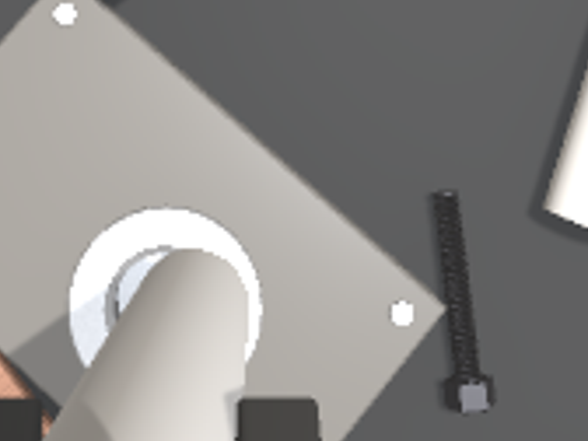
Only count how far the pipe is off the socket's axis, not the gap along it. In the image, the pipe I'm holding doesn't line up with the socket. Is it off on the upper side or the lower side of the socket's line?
upper

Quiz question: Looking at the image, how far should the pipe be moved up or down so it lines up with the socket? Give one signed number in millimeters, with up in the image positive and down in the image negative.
-5.5 mm

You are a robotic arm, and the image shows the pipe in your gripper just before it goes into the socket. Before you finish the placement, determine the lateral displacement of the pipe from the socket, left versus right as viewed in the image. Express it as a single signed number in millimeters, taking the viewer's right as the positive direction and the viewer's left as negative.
+5.0 mm

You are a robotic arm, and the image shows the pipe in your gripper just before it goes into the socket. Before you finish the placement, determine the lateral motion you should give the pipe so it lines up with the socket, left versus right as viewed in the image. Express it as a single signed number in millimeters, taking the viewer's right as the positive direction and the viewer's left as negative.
-5.0 mm

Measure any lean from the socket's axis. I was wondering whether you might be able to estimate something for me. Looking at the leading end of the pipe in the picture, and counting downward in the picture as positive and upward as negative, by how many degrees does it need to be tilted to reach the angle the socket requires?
-2°

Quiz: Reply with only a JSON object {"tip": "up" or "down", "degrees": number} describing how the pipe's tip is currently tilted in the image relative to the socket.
{"tip": "down", "degrees": 2}

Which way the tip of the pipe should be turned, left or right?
It should be turned to the left.

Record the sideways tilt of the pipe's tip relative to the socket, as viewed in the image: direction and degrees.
Right, 3°
